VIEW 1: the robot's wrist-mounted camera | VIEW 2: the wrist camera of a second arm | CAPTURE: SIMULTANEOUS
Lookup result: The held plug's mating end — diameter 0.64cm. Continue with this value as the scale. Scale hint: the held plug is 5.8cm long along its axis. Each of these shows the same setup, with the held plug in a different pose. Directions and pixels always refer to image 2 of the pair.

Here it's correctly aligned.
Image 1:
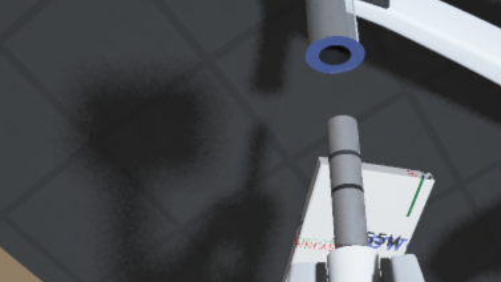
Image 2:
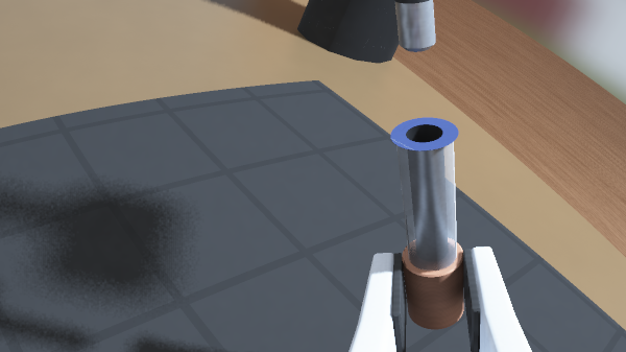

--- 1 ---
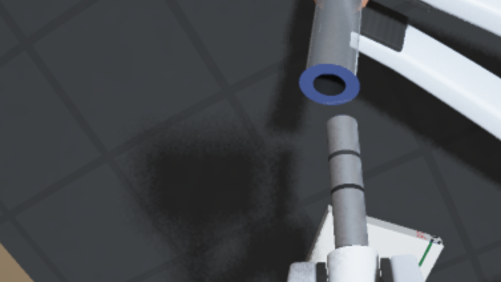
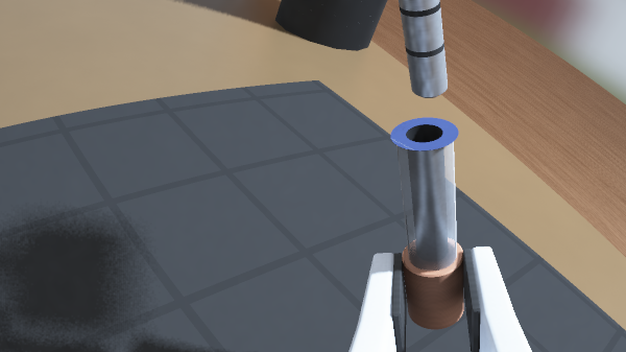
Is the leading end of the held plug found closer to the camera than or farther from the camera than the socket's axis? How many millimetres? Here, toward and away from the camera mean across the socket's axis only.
3 mm closer
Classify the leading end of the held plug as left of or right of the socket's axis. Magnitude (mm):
2 mm right
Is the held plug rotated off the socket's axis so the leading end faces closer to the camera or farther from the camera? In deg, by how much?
10° farther
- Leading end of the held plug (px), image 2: (430, 91)
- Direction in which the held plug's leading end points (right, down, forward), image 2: [0.13, 0.59, 0.80]

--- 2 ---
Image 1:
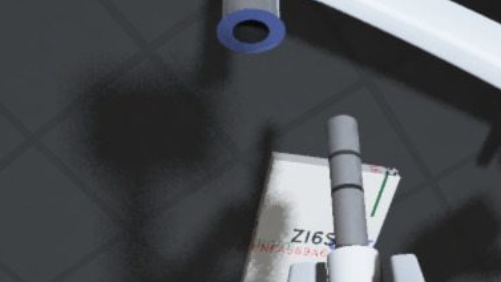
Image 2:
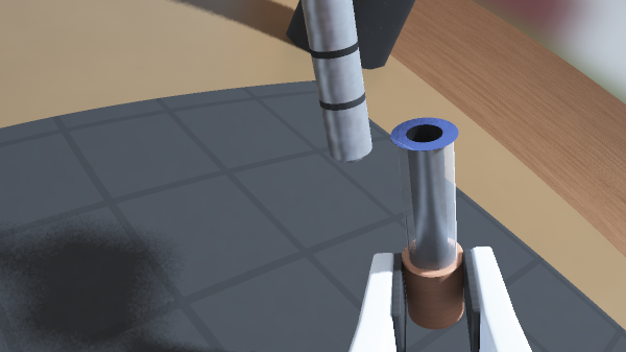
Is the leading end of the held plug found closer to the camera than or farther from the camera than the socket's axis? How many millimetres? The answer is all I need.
21 mm closer
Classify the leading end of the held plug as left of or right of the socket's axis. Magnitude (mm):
12 mm left
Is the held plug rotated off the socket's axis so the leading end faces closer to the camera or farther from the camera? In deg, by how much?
0°
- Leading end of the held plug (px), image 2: (351, 154)
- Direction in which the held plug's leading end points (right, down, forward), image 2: [0.09, 0.73, 0.68]

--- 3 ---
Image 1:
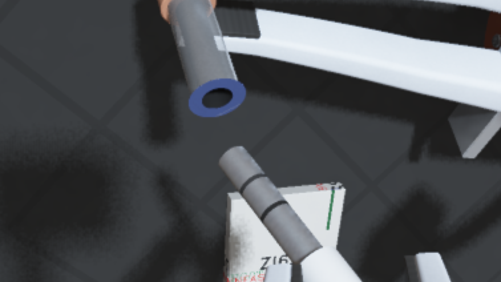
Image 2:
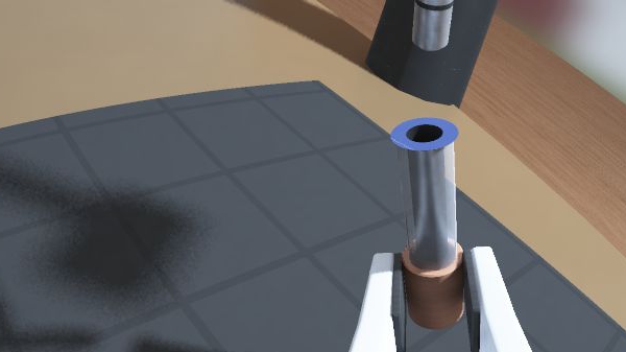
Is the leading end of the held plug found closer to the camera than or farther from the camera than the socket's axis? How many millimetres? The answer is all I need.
2 mm farther
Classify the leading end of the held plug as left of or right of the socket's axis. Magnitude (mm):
2 mm right
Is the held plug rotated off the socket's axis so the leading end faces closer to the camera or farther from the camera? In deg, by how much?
16° farther
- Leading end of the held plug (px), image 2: (429, 43)
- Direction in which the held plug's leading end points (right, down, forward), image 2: [-0.04, 0.52, 0.86]

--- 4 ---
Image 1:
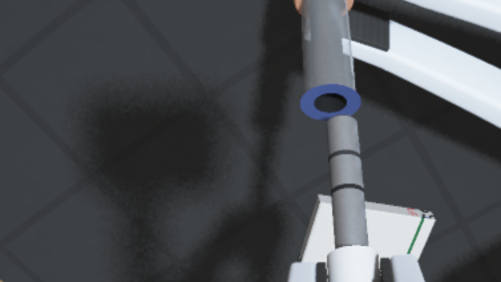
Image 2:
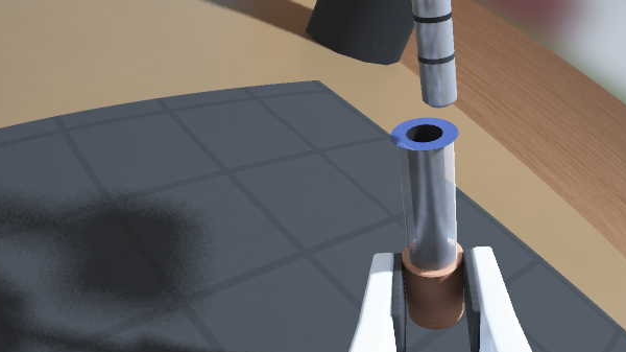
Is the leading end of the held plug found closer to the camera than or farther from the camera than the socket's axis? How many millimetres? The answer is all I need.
1 mm closer
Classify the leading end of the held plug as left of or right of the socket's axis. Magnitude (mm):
3 mm right
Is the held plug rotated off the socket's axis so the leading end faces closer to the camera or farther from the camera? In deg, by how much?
2° farther
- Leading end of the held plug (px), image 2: (440, 102)
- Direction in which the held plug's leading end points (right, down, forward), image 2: [0.12, 0.70, 0.70]

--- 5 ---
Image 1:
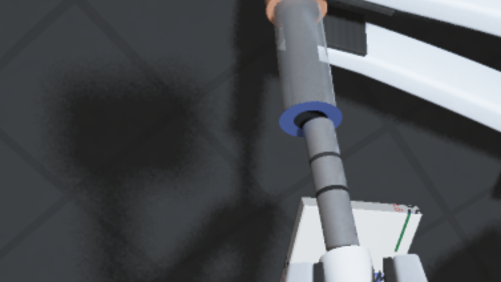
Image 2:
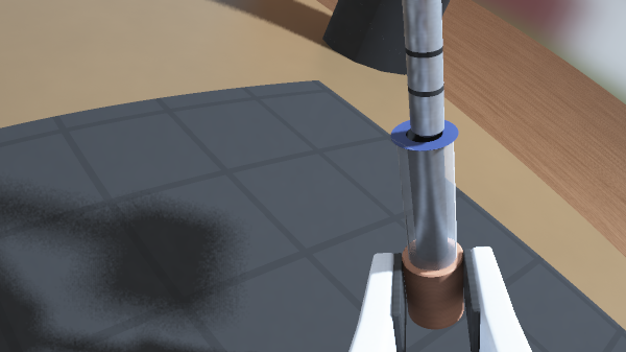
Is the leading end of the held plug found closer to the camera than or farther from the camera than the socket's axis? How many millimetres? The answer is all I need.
1 mm closer
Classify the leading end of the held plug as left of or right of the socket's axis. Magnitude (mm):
1 mm right
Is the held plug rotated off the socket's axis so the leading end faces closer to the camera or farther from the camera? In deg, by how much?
3° farther
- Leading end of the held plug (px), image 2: (427, 130)
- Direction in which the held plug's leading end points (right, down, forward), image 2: [0.07, 0.68, 0.73]
